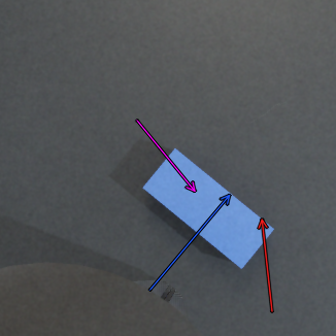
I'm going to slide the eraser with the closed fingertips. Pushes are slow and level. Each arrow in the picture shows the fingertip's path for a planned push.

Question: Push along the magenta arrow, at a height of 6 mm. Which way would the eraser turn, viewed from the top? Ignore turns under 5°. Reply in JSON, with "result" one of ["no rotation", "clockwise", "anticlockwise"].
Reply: {"result": "no rotation"}
